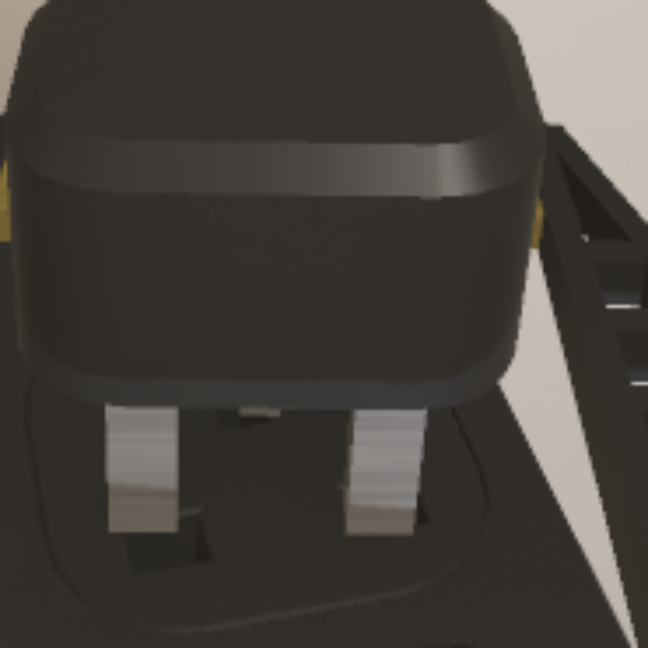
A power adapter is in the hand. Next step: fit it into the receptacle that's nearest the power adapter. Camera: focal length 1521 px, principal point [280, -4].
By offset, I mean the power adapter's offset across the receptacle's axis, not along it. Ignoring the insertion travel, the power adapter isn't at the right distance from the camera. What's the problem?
It's too close to the camera.
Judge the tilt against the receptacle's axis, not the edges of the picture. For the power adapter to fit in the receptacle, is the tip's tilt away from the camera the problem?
No
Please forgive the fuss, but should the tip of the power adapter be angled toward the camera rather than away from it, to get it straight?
No
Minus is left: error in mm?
0.7 mm
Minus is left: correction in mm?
-0.7 mm
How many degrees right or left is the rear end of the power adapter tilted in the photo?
4° left.
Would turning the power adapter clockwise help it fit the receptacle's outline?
No.
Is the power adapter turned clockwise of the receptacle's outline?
Yes.
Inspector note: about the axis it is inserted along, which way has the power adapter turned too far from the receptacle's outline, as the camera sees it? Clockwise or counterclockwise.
clockwise
